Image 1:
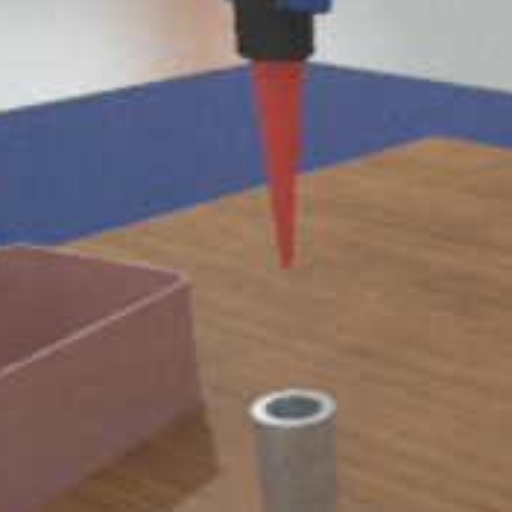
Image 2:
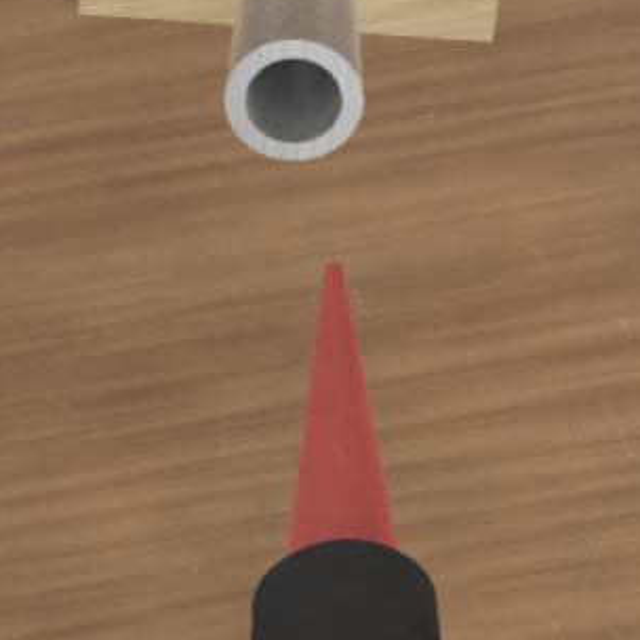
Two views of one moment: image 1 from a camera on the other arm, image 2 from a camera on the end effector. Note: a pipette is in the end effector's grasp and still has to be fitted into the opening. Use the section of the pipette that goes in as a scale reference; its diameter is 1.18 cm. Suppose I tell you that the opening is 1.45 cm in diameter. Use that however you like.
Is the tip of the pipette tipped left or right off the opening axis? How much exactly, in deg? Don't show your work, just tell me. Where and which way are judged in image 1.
left, 1 degree
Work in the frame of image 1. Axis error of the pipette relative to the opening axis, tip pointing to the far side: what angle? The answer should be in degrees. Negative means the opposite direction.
-2
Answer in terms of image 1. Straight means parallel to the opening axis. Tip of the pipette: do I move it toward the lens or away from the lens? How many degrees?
Away from the lens, 2°
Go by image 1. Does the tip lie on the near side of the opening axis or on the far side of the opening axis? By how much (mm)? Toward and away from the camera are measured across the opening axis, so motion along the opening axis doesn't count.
far side, 7.2 mm
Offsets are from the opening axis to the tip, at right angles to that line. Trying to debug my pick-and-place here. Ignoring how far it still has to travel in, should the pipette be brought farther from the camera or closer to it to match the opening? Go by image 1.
Closer
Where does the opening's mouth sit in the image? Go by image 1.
(293, 407)
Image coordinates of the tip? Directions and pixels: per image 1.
(286, 266)
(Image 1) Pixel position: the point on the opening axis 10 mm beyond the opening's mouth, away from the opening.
(290, 370)
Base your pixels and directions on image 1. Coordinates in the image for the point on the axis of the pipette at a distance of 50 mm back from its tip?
(275, 39)
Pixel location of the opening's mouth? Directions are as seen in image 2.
(293, 101)
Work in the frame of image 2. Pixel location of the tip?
(333, 269)
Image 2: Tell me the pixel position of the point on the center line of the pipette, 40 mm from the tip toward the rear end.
(342, 538)
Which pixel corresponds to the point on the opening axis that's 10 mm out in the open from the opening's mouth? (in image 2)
(292, 137)
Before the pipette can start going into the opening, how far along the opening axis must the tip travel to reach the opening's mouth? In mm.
33.5 mm
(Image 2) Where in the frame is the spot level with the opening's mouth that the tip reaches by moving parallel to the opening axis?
(331, 128)
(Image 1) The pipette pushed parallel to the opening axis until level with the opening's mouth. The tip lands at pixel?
(295, 395)
